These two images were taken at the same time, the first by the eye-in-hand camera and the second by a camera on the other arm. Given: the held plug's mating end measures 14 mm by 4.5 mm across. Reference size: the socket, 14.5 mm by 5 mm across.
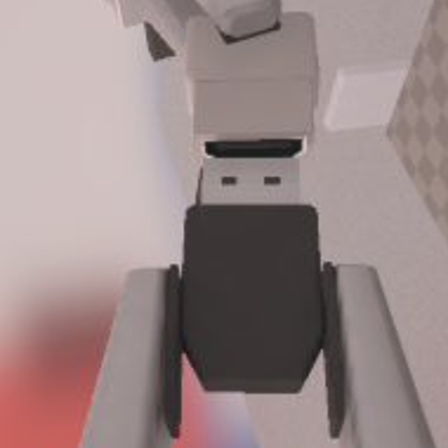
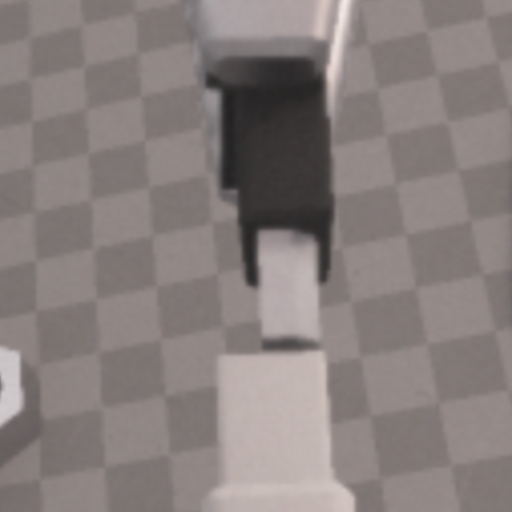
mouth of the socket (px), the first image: (253, 149)
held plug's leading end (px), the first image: (250, 165)
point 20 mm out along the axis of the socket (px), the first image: (257, 269)
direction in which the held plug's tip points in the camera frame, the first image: [0.03, -0.81, 0.59]
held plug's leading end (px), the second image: (291, 361)
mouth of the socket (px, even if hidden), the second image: (271, 383)
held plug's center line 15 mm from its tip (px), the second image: (283, 187)
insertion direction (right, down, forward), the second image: [0.04, 0.96, -0.26]
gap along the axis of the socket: 1.6 mm
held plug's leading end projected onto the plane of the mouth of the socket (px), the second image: (292, 380)
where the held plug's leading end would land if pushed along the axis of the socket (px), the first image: (250, 156)
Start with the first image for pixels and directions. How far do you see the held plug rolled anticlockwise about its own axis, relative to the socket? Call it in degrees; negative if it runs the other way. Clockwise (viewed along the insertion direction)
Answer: 0
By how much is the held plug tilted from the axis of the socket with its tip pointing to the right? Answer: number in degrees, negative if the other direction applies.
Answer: 1
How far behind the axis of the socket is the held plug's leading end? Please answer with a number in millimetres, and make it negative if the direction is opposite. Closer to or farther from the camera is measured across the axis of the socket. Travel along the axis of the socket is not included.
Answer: 1.7
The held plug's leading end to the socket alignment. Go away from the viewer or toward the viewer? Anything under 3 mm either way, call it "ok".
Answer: ok
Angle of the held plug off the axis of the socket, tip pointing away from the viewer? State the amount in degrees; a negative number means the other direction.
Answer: 0
